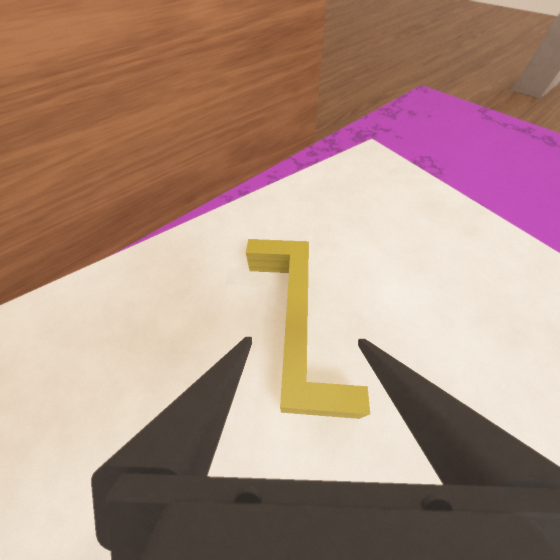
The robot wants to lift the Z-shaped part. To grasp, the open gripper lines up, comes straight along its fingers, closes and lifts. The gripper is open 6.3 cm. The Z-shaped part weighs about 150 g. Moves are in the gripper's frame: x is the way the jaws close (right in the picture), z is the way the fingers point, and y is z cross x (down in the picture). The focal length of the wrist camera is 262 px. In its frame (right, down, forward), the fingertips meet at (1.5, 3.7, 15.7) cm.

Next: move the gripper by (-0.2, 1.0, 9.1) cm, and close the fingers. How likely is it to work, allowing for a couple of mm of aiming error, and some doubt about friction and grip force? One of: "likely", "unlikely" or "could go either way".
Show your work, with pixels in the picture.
Open fingertips: (263, 316) and (329, 317)
Their height above the table: 1.8 cm
Way in: clear.
The fingers overlap it by 2.3 cm from their tips.
Width at the pads: 1.9 cm
Once gripped, the pads press on it head-on.
Weight: about 150 g
Center of mass: (296, 317)
The pads can hold that.
Answer: likely
